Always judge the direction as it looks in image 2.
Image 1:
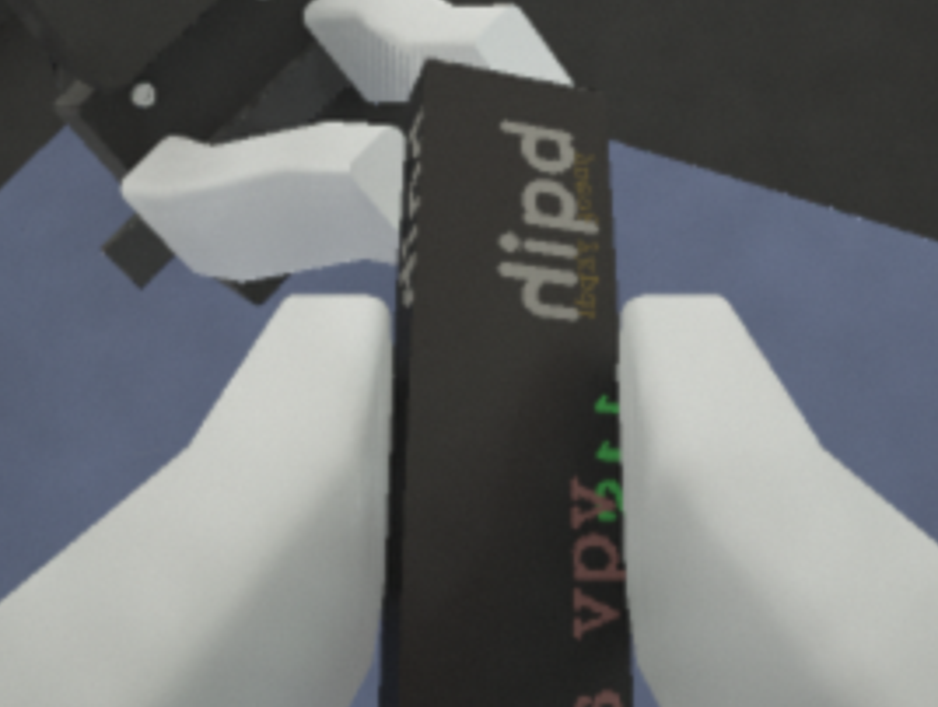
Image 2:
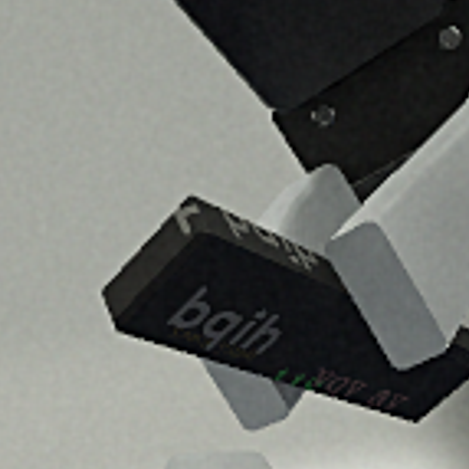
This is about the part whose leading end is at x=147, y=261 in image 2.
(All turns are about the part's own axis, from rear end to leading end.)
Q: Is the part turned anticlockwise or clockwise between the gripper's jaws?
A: Anticlockwise

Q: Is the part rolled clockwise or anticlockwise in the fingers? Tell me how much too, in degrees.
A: Anticlockwise, 18°
